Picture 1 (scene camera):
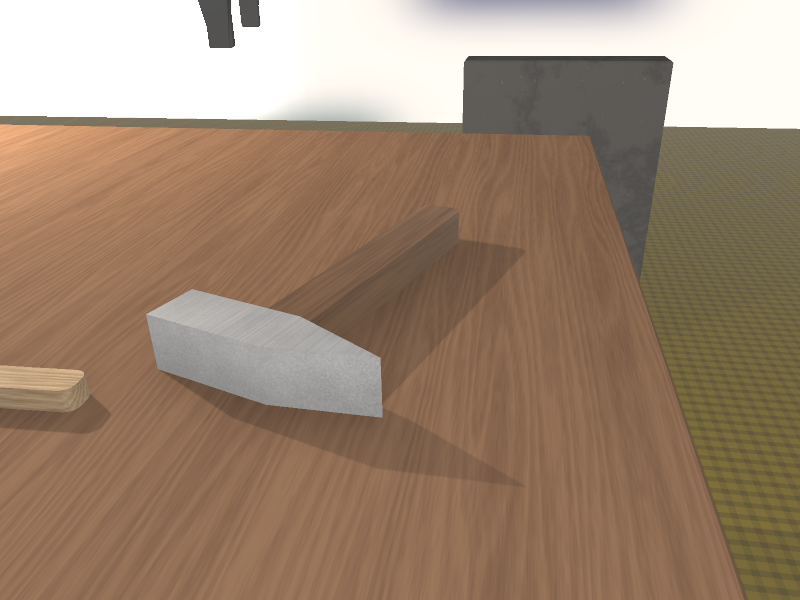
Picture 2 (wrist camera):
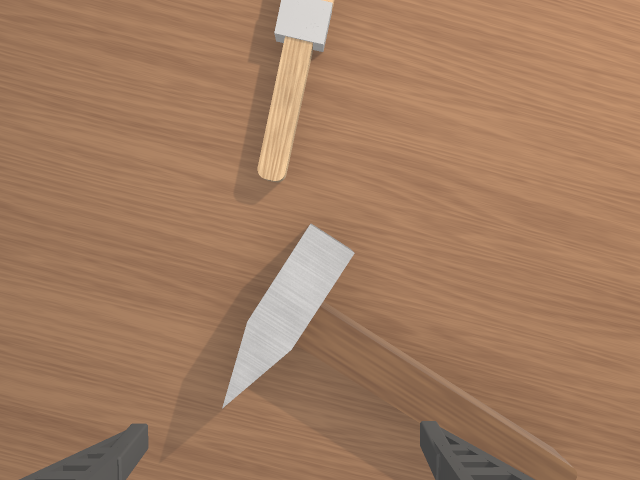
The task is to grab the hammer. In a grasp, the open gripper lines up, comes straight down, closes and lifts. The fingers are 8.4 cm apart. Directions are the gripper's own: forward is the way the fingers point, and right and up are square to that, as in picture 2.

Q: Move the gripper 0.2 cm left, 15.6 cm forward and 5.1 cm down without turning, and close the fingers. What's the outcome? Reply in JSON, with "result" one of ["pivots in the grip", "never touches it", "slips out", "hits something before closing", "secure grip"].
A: {"result": "hits something before closing"}

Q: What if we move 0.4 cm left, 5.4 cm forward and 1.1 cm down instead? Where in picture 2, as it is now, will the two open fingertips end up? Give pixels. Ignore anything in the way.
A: (187, 396) and (380, 394)
